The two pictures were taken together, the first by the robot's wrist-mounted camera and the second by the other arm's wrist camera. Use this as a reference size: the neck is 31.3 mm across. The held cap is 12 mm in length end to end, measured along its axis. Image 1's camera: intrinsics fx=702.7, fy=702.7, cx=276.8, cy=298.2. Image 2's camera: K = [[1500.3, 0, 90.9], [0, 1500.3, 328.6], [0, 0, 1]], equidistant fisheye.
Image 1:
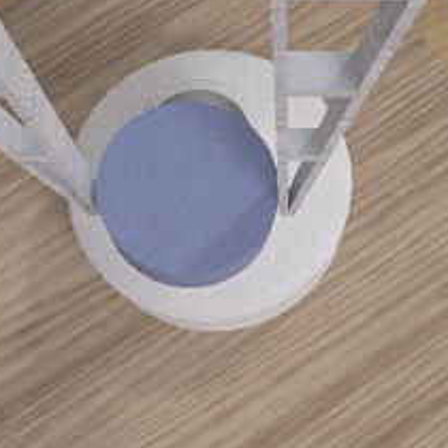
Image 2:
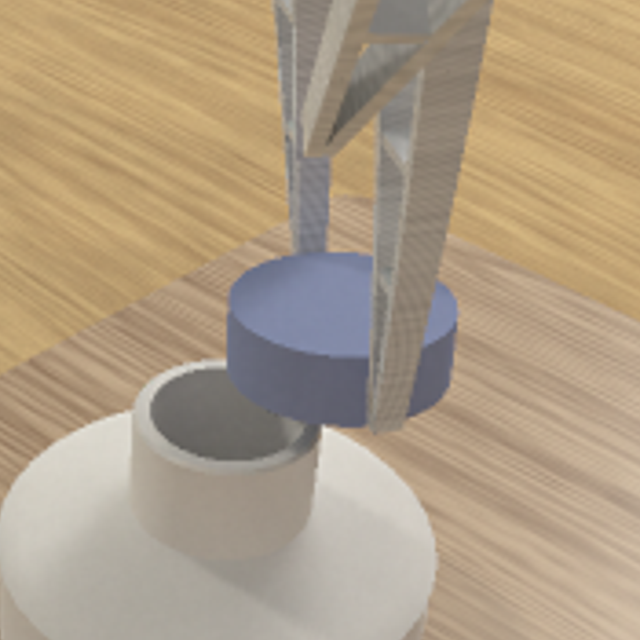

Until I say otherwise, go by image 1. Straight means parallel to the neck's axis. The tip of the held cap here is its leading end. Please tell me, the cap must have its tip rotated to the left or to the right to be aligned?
To the right.

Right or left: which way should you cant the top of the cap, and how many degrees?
Left, 6 degrees

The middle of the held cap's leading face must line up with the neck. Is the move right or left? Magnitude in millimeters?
right, 6 mm

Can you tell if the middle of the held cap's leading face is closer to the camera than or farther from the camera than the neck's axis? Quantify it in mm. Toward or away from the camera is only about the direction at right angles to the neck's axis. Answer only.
closer, 17 mm

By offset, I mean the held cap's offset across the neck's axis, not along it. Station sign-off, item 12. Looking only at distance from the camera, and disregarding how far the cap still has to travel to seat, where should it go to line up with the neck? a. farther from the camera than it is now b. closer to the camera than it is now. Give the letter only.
a
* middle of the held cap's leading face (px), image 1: [190, 206]
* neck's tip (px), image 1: [197, 140]
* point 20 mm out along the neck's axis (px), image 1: [185, 100]
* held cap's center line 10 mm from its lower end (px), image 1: [189, 190]
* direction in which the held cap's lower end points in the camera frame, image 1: [-0.09, 0.20, 0.98]
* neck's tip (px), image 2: [228, 412]
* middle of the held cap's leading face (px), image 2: [338, 368]
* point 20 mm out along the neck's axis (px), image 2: [236, 309]
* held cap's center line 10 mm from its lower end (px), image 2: [342, 314]
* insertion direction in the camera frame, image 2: [-0.01, 0.83, 0.56]
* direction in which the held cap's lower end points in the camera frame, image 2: [0.02, 0.88, 0.47]
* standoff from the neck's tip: 7 mm
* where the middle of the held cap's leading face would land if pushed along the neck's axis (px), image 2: [334, 402]
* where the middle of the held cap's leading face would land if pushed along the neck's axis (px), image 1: [194, 215]

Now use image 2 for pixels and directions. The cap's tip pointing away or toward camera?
toward

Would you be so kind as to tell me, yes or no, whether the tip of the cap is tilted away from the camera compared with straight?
No

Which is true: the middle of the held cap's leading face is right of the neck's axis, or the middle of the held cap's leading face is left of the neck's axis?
right

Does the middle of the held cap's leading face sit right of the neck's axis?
yes
